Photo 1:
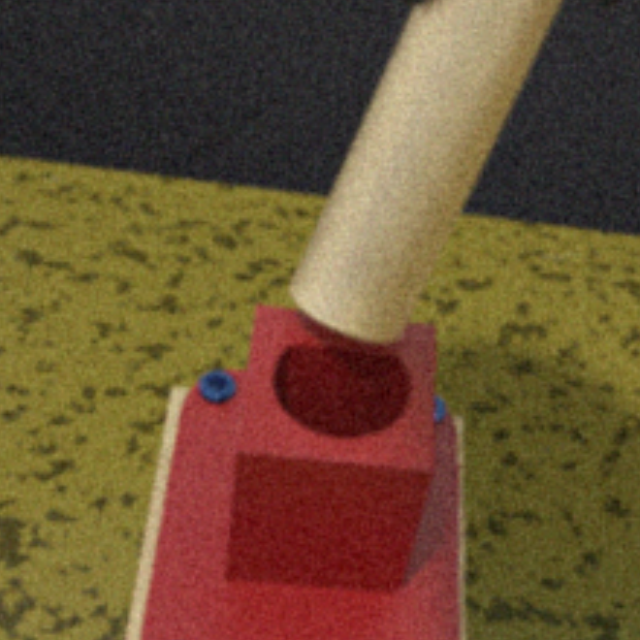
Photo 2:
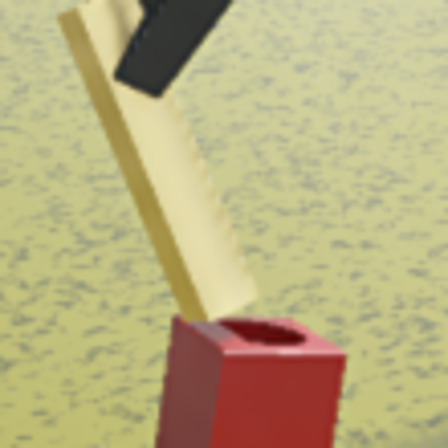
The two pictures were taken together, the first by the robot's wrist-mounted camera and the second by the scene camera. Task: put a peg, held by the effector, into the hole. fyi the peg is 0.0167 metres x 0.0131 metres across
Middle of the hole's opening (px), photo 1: (342, 382)
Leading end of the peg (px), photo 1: (345, 311)
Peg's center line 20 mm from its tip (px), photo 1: (405, 183)
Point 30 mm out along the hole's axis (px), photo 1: (371, 224)
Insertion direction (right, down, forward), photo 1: [-0.20, 0.66, 0.72]
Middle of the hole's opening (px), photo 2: (259, 332)
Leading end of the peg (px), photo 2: (218, 311)
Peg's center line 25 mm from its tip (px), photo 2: (167, 190)
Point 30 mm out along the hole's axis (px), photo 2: (282, 179)
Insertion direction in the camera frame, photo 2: [-0.11, 0.94, 0.32]
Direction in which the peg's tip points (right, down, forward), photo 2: [0.40, 0.90, 0.17]
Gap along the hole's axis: 0.41 cm
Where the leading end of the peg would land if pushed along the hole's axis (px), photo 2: (215, 332)
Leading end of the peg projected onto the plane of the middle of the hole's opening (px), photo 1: (342, 330)
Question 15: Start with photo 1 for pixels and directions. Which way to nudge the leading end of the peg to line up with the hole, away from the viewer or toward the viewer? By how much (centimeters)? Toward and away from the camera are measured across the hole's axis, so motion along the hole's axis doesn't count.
Toward, 0.94 cm
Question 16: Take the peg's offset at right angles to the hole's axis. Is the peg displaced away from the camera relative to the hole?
Yes
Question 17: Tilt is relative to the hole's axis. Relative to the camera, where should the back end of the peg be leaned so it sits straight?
Toward the camera
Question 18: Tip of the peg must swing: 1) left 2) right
2
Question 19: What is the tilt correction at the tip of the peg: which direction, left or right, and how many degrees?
Right, 14°
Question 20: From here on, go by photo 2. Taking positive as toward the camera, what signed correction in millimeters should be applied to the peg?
-4.5 mm
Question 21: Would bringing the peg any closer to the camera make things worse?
Yes
